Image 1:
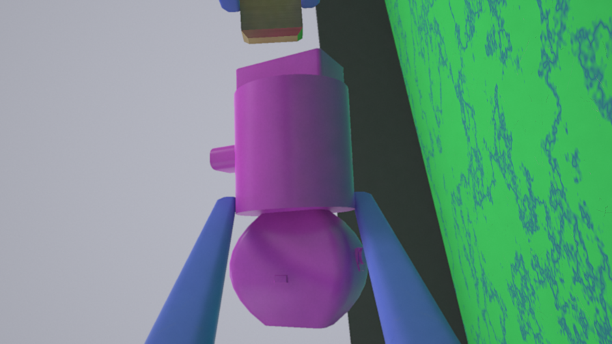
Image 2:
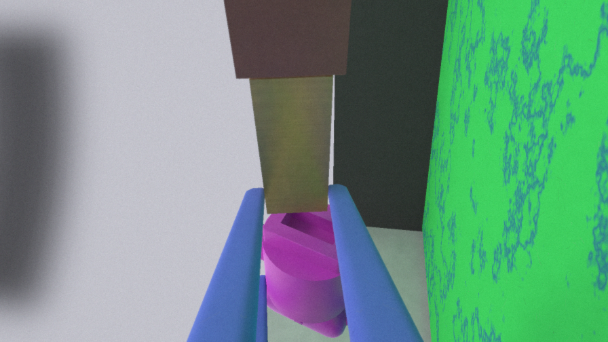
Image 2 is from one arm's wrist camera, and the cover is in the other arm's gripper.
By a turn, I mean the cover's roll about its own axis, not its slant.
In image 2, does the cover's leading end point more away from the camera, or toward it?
Toward

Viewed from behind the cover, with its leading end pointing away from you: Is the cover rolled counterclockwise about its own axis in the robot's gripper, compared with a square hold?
Yes

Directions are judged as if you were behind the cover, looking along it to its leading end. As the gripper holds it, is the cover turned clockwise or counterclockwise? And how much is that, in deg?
29° counterclockwise

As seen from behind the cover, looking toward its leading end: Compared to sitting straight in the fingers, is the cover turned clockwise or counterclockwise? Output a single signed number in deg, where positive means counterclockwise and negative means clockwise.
29

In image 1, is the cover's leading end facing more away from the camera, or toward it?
Away
